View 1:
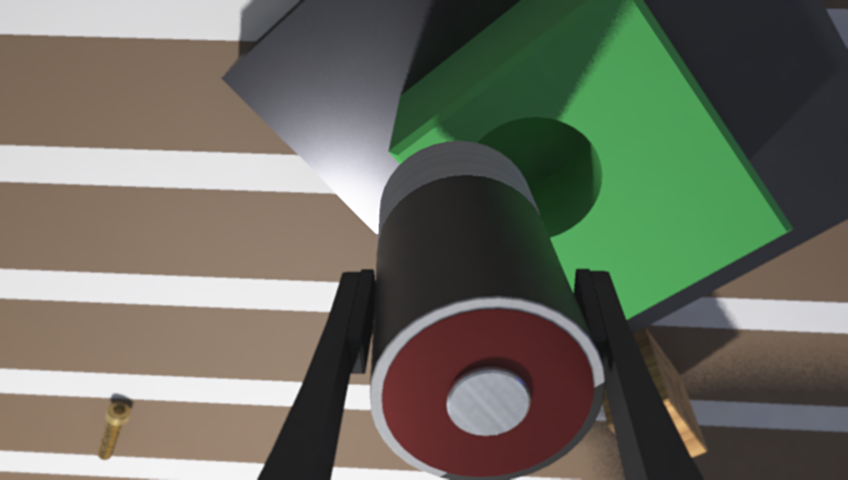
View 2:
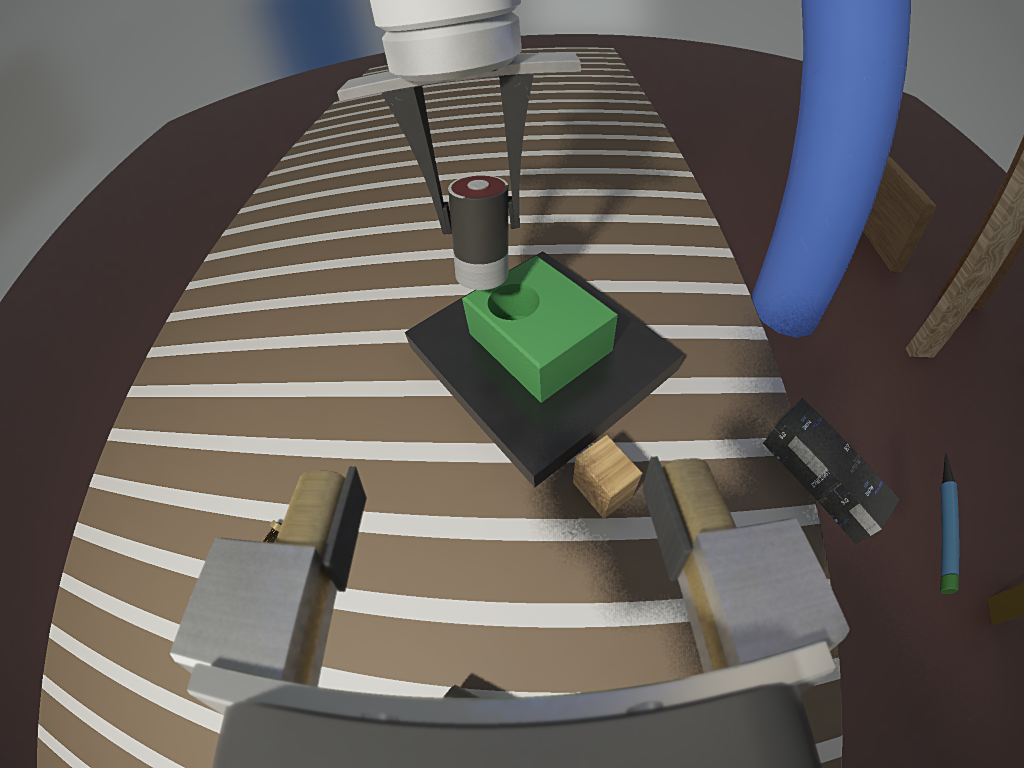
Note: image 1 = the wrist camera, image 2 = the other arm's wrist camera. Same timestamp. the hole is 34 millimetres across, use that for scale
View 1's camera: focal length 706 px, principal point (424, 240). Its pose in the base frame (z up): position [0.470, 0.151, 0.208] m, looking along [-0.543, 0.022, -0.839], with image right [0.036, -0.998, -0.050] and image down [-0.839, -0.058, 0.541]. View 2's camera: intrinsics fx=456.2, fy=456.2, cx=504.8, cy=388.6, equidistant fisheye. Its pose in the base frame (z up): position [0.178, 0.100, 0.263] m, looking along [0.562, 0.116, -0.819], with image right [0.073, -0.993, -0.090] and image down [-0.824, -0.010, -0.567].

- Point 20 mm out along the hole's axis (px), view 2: (511, 278)
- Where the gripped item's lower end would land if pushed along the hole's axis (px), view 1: (456, 167)
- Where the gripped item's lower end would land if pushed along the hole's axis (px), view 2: (485, 298)
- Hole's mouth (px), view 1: (531, 182)
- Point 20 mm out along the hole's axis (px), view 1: (538, 225)
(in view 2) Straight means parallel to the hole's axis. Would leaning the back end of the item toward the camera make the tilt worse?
No
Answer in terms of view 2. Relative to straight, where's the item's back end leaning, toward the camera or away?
It's leaning away from the camera.
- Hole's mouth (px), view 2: (513, 301)
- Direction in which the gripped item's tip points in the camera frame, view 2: [0.00, 0.64, 0.77]
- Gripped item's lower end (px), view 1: (455, 212)
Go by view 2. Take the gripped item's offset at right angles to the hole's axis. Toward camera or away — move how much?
6 mm toward the camera.
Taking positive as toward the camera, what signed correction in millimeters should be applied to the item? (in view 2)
+6 mm
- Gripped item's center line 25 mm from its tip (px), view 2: (480, 240)
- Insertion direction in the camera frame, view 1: [0.05, -0.54, 0.84]
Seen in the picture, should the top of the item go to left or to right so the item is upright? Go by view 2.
left
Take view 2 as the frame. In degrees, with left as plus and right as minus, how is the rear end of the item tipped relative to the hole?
-6°
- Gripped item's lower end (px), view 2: (481, 274)
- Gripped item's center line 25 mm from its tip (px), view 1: (465, 270)
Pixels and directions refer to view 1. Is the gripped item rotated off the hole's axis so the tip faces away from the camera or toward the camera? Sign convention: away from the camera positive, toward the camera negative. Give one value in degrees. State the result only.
5
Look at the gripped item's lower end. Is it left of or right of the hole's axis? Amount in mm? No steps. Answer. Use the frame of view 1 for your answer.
Left, 18 mm
